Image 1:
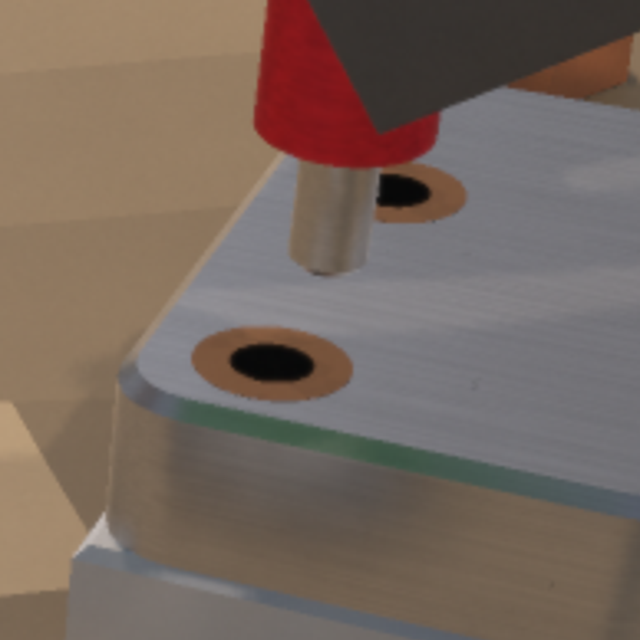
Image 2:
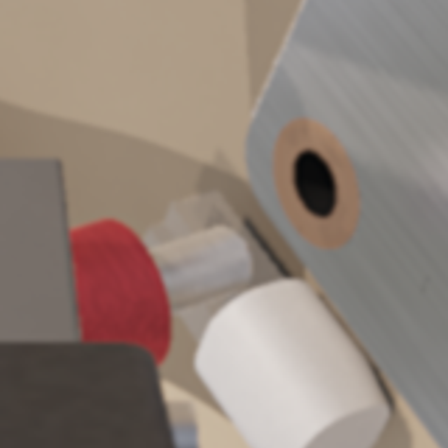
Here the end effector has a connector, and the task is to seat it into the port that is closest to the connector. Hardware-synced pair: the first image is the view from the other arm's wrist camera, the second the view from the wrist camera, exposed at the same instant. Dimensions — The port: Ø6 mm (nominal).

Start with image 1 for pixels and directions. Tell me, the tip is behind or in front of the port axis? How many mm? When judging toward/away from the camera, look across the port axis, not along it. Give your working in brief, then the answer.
Image 1: tip at [326, 264], port at [271, 363]
Image 2: tip at [237, 256], port at [315, 183]
Let g be the gap along the axis, d the offset away from image 1's camera, and s the offset to the right in image 1
s ≈ 3.0 mm
In image 1 it looks 7.4 mm out along the axis: 0.88 g + 0.48 d = 7.4
In image 2 it looks 7.7 mm out along the axis: 0.81 g - 0.41 d - 0.42 s = 7.7
Solving: g = 9.8 mm, d = -2.5 mm
Answer: in front, 2.5 mm
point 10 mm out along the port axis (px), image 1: [284, 242]
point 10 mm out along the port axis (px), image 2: [218, 211]
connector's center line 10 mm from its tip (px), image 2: [136, 290]
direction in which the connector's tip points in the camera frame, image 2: [0.87, -0.21, 0.45]
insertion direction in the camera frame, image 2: [0.87, -0.19, 0.45]
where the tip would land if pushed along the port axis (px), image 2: [332, 227]
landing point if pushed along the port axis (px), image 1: [313, 384]
